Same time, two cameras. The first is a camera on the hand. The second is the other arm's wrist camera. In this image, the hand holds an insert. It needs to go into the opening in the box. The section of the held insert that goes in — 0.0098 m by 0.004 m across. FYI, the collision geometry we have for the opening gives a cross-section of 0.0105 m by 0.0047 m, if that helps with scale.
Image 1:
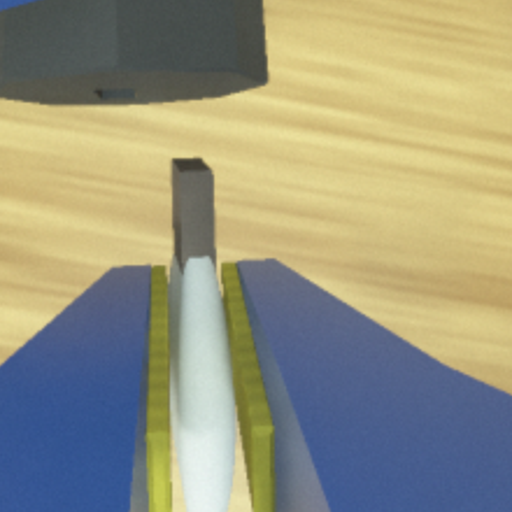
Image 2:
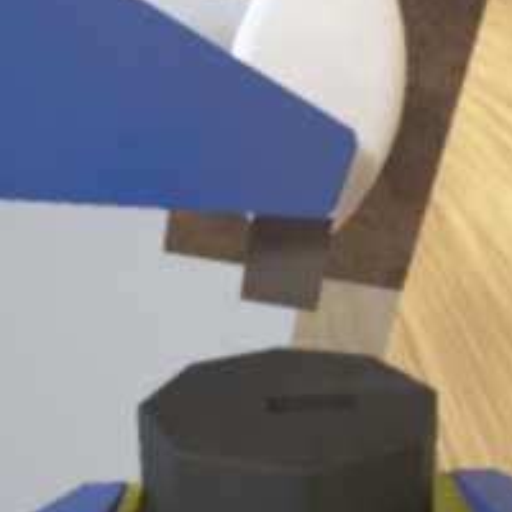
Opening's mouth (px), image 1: (116, 94)
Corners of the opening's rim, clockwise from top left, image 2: (267, 395), (354, 390), (361, 407), (269, 411)
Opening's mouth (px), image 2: (313, 401)
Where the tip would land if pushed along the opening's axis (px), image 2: (280, 372)
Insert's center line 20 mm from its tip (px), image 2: (305, 144)

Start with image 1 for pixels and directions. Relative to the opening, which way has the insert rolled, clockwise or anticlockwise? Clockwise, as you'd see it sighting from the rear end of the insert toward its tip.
Clockwise

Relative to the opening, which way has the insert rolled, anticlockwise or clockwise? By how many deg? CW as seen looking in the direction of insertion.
Clockwise, 5.6 degrees

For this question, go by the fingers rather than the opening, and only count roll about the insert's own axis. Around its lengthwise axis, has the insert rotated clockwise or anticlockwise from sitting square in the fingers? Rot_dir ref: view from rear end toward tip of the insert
Clockwise
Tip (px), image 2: (278, 302)

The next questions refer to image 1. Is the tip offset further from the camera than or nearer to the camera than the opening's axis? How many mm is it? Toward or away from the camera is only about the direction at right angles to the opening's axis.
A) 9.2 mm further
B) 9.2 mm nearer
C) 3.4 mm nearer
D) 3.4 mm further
C

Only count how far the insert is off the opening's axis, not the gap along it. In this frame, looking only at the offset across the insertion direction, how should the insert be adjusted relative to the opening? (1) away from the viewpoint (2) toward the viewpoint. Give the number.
1

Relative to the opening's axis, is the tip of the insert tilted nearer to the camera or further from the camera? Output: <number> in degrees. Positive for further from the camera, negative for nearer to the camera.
-10.7
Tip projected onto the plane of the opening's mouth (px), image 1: (187, 88)
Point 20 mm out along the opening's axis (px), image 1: (119, 254)
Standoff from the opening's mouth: 9.4 mm
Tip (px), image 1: (190, 164)
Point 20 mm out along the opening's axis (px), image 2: (310, 231)
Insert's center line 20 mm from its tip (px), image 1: (195, 327)

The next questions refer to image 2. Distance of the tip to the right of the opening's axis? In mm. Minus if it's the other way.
-4.0
